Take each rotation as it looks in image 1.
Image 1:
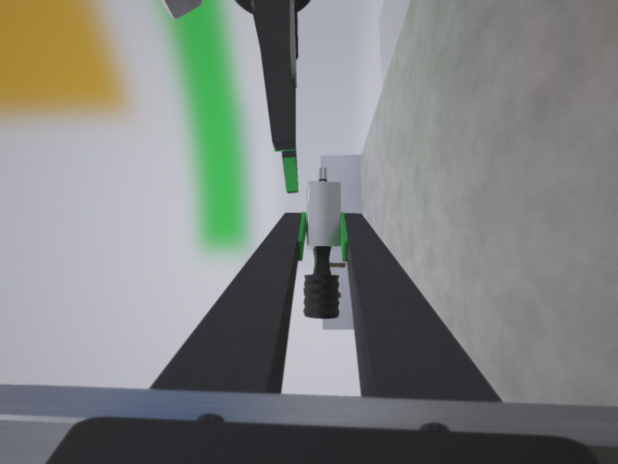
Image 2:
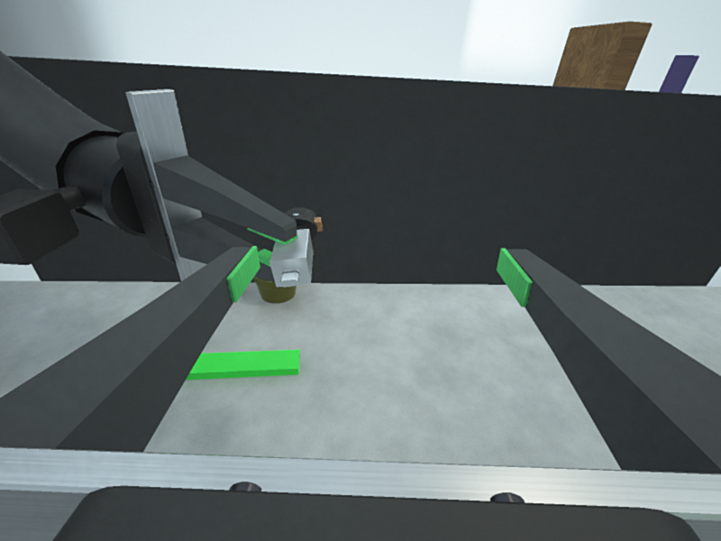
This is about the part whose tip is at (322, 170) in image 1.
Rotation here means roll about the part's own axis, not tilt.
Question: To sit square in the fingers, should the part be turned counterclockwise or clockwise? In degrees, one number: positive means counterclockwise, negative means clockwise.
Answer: 8
